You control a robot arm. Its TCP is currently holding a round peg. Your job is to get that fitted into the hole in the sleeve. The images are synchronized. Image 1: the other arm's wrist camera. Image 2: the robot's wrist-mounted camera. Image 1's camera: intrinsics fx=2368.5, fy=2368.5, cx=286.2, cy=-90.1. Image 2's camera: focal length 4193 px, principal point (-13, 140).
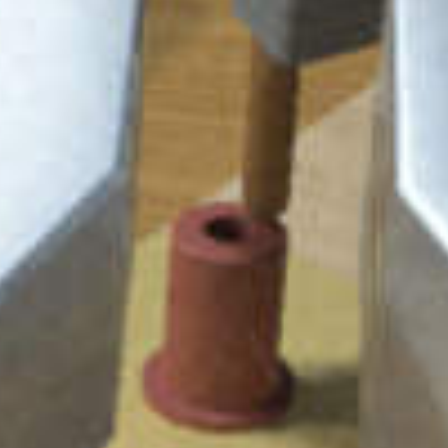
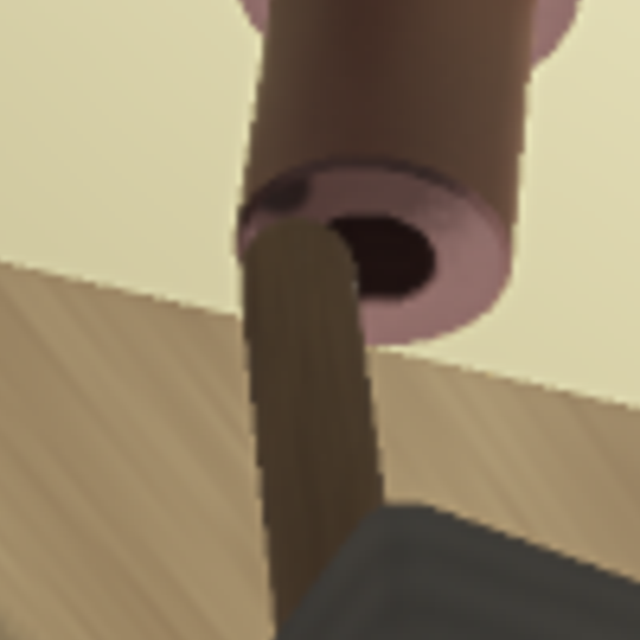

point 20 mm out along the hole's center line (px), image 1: (244, 49)
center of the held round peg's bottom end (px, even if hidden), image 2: (292, 237)
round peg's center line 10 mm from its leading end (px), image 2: (311, 401)
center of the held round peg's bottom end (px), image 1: (264, 215)
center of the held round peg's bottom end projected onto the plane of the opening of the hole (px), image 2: (294, 223)
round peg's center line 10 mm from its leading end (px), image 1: (270, 137)
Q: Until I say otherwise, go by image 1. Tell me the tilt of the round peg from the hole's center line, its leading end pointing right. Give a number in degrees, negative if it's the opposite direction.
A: 1
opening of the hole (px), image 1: (230, 229)
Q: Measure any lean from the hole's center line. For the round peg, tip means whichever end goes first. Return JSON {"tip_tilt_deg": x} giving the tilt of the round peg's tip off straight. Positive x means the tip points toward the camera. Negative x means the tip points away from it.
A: {"tip_tilt_deg": -12}
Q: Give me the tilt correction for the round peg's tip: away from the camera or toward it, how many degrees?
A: Toward the camera, 12°
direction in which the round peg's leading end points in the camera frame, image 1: [-0.06, 0.83, 0.55]
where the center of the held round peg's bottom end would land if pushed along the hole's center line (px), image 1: (263, 222)
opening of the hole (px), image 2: (371, 259)
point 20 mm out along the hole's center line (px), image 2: (326, 628)
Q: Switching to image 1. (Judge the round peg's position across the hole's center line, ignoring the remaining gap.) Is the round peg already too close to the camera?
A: No
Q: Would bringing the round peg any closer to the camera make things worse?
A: No
